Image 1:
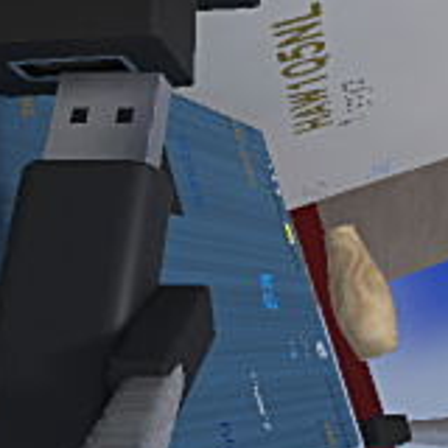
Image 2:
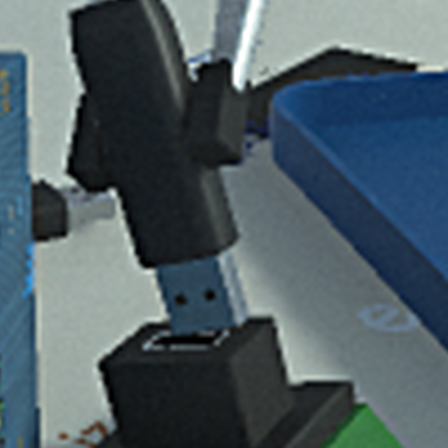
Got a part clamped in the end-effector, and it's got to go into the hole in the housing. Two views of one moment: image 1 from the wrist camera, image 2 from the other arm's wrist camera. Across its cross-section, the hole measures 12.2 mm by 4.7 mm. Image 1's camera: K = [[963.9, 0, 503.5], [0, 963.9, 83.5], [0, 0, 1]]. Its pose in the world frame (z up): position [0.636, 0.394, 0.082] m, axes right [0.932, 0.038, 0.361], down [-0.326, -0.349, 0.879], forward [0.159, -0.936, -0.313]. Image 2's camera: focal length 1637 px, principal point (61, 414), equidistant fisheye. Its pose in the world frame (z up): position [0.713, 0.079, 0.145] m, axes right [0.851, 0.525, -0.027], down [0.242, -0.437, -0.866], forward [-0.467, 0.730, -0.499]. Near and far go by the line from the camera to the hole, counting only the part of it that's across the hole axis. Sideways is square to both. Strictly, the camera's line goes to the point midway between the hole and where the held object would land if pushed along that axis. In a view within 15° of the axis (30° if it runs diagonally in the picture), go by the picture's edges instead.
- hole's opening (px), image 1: (74, 68)
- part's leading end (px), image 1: (117, 78)
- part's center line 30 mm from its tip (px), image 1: (71, 332)
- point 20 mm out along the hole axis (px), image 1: (61, 231)
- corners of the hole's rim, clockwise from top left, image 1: (14, 63), (119, 57), (132, 72), (31, 78)
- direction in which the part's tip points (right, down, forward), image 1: [0.00, -0.91, 0.41]
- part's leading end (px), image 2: (211, 327)
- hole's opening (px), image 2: (185, 339)
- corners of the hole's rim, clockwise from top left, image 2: (145, 347), (160, 335), (225, 332), (211, 344)
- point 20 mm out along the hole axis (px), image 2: (153, 221)
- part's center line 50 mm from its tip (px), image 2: (117, 19)
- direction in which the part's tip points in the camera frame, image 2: [0.30, 0.92, 0.25]
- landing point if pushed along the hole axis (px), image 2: (214, 337)
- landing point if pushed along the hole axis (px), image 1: (118, 64)
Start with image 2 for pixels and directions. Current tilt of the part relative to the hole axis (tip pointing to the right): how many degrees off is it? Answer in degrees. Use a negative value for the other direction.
2
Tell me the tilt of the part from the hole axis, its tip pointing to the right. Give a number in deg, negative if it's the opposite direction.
2
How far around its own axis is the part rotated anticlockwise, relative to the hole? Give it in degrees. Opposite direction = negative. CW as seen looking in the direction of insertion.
2
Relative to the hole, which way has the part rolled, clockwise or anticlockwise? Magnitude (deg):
anticlockwise, 2°
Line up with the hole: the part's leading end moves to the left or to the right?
left
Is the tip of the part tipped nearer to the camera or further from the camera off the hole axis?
nearer
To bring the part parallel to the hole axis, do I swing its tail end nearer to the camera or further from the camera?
nearer
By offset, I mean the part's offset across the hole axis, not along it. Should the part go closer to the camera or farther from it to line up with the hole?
Farther
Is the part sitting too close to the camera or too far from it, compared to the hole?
Too close
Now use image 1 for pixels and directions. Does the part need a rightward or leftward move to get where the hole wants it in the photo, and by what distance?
Leftward, 4.8 mm
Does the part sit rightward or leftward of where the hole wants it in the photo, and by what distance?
Rightward, 4.8 mm
